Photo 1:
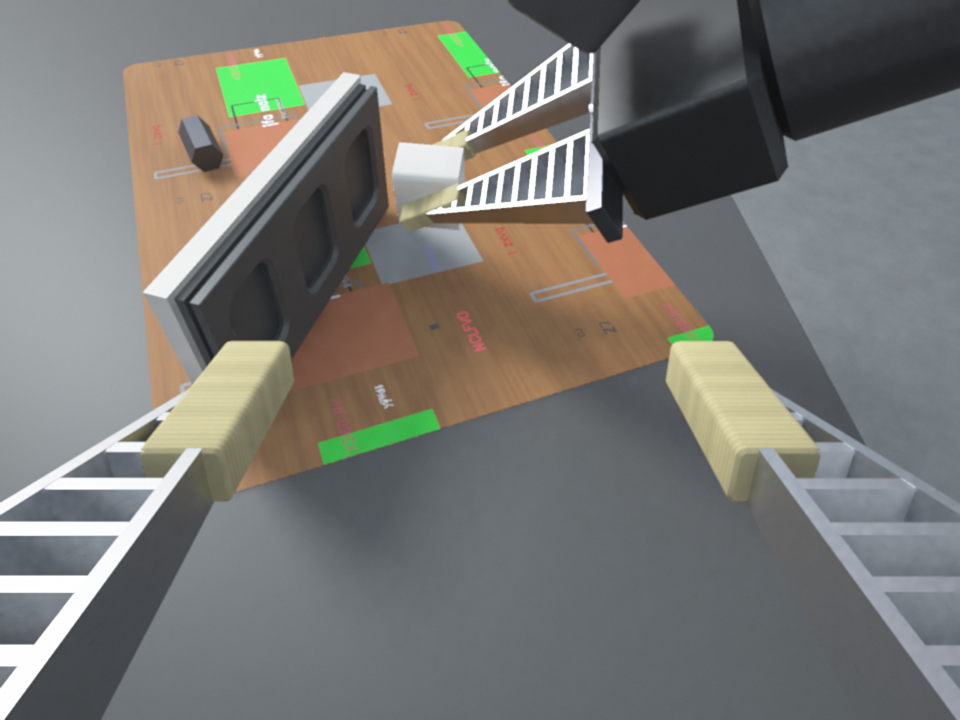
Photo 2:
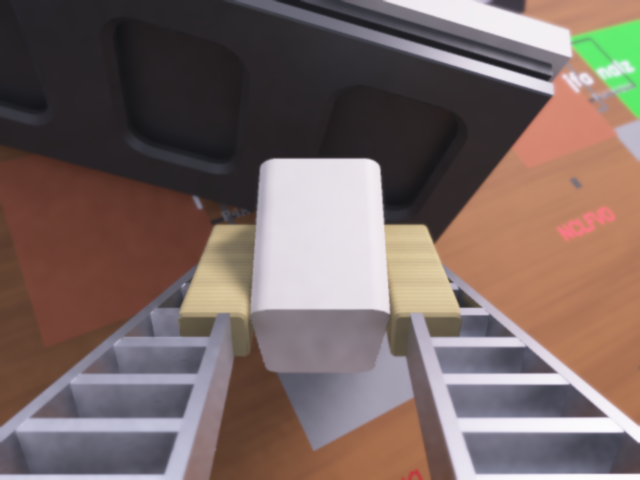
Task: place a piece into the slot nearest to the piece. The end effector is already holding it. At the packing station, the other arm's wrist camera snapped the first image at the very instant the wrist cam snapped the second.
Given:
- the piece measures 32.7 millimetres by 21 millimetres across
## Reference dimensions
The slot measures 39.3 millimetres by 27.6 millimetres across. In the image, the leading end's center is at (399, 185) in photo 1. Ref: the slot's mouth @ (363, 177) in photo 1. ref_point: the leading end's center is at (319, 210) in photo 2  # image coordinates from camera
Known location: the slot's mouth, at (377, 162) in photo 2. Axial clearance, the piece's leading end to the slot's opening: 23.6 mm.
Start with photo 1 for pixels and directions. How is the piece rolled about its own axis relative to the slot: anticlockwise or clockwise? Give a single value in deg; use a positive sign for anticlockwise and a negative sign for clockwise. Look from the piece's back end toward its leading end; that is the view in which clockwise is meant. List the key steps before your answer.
Across its leading end, its midline runs from (395, 203) to (403, 167)
Matched to the slot, that would run from (395, 199) to (404, 171)
So it's rolled about 11° anticlockwise
Answer: +11

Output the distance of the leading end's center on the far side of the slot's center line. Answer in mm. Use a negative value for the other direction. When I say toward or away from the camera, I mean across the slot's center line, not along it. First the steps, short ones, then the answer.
Photo 1: leading end at (399, 185), slot at (363, 177)
Photo 2: leading end at (319, 210), slot at (377, 162)
Let g be the gap along the axis, d the offset away from photo 1's camera, and s the offset downward in photo 1
s ≈ -0.1 mm
In photo 1 it looks 16.2 mm out along the axis: 0.92 g + 0.38 d = 16.2
In photo 2 it looks -9.6 mm across the axis (right is positive): 0.66 d - 0.75 s = -9.6
Solving: g = 23.7 mm, d = -14.7 mm
Answer: -14.7

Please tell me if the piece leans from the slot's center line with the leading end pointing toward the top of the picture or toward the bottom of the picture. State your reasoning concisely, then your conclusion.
Leading end at (399, 185)
10 mm back along its center line: (422, 187)
If it were straight, that would be at (421, 189)
The difference has a component of 2.6 px toward the top of the picture
At about 2.34 px/mm, that's 2.6 / 2.34 = 1.1 mm
Its back end leans asin(1.1 / 10) = 6° that way, so its leading end points toward the bottom of the picture
Answer: Down

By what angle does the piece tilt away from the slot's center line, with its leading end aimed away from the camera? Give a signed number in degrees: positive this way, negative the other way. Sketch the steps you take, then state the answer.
If it were straight, the piece would be seen about 71° from end-on
It's seen about 79° from end-on
Its back end leans 79 - 71 = 8° further from the camera, so its leading end points nearer to the camera
Answer: -8
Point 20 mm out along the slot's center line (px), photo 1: (403, 185)
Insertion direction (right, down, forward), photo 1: [-0.96, -0.24, 0.16]
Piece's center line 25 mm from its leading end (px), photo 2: (319, 331)
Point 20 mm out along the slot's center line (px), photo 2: (365, 233)
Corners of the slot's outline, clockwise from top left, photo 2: (339, 85), (468, 122), (404, 220), (306, 194)
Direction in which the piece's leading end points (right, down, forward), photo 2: [0.00, -0.87, 0.50]
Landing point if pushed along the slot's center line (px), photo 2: (339, 124)
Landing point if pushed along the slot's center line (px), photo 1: (350, 174)
